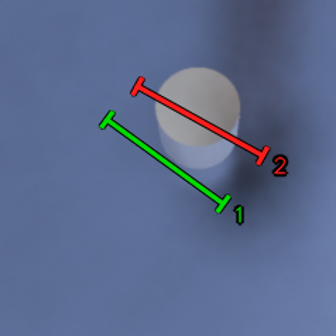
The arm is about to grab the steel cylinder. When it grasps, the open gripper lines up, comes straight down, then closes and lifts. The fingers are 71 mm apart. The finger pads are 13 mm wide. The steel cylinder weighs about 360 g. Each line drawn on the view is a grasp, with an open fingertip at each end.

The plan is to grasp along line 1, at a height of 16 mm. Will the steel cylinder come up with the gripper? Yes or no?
No
